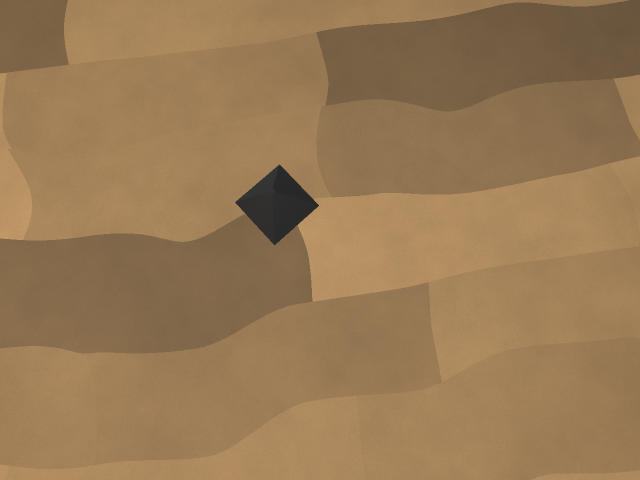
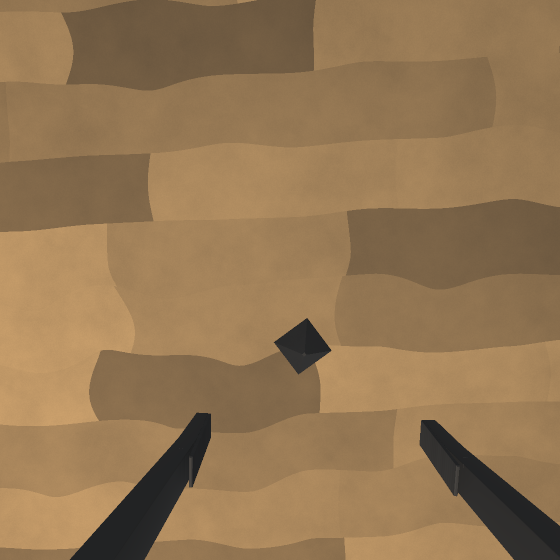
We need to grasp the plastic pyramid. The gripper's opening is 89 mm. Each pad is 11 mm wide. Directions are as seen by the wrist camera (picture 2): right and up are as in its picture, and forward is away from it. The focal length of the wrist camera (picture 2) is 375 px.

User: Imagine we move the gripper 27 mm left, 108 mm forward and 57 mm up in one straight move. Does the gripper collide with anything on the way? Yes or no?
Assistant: No
